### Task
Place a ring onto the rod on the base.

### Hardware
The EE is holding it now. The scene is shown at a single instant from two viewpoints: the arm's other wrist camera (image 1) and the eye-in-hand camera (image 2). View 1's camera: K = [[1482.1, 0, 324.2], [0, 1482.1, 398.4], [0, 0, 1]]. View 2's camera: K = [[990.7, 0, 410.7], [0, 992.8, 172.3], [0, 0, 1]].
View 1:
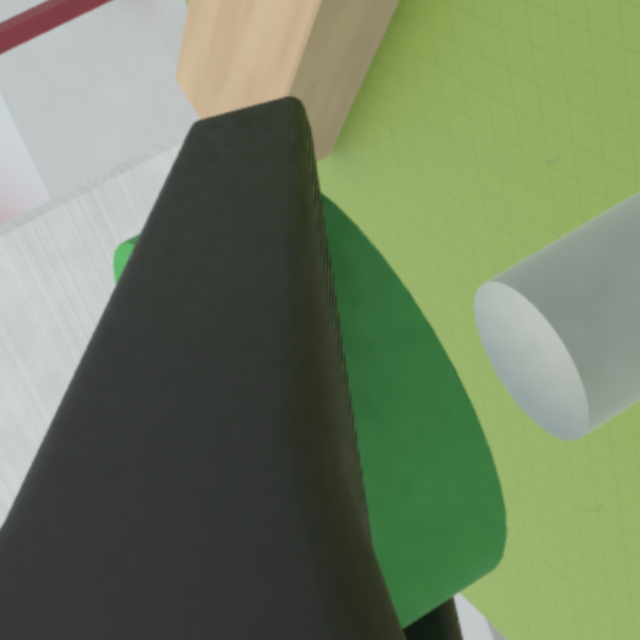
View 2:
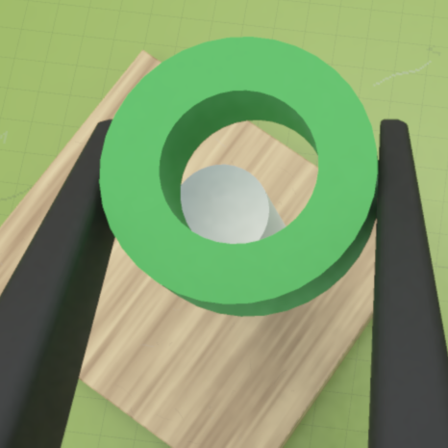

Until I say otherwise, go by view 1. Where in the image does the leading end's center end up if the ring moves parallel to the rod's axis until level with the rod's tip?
[511, 289]
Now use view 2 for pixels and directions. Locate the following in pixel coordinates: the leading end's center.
[253, 189]
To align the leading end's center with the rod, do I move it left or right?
Left
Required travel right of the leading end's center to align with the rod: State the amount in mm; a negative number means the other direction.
-8.3
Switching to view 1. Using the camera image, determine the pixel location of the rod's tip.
[529, 361]
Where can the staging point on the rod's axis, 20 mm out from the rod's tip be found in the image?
[354, 469]
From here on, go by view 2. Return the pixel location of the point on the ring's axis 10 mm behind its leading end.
[243, 172]
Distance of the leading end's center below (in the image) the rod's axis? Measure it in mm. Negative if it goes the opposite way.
0.0
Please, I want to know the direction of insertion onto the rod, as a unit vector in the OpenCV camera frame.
[0.00, 0.26, 0.97]
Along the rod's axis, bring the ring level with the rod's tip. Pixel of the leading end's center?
[267, 211]
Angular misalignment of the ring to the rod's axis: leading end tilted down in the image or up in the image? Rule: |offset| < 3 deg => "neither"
neither
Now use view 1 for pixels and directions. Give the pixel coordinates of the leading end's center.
[368, 374]
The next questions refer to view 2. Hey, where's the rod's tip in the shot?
[219, 211]
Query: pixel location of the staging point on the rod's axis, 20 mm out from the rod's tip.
[195, 183]
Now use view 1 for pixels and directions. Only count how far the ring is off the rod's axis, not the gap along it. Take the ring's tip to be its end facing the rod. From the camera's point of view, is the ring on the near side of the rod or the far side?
The near side.
